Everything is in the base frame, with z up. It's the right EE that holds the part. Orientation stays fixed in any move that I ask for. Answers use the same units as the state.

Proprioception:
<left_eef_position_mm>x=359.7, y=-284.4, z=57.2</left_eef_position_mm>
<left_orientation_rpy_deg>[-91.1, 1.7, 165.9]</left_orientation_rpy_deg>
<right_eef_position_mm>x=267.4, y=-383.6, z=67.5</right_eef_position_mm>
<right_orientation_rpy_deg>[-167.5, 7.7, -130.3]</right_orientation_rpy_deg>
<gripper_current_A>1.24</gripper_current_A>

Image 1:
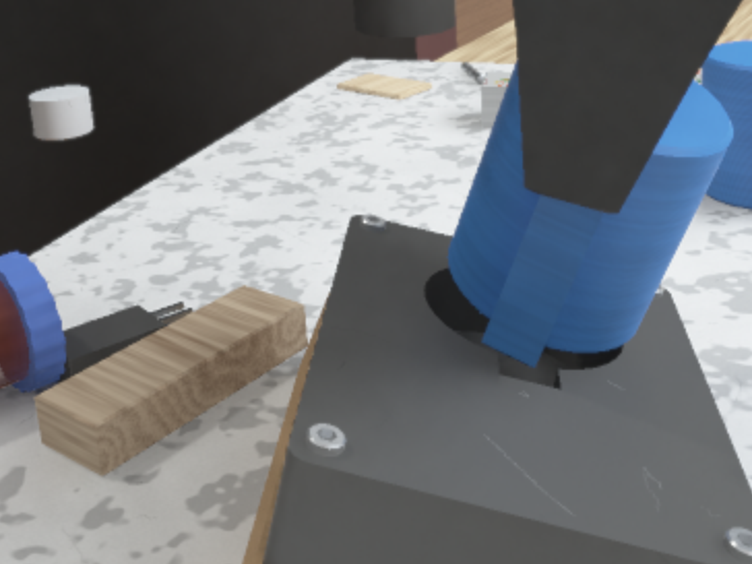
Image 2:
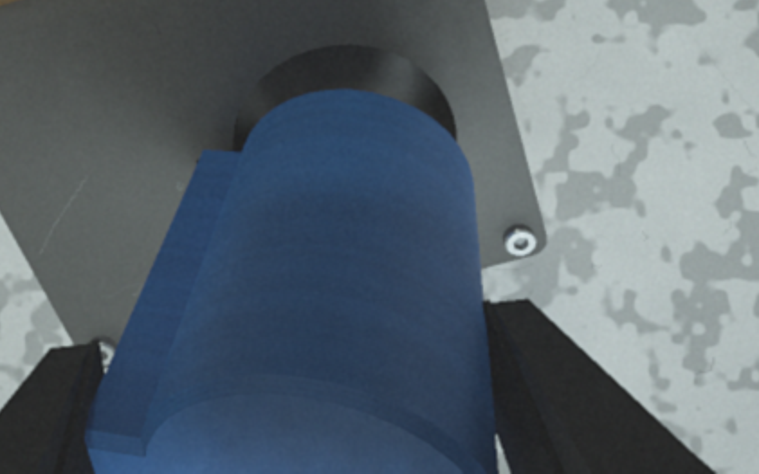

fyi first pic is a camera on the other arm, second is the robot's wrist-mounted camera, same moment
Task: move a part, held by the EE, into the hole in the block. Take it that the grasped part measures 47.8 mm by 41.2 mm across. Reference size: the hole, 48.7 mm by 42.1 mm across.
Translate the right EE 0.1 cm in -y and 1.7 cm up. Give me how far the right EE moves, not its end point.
x=0.0, y=-1.0, z=17.0
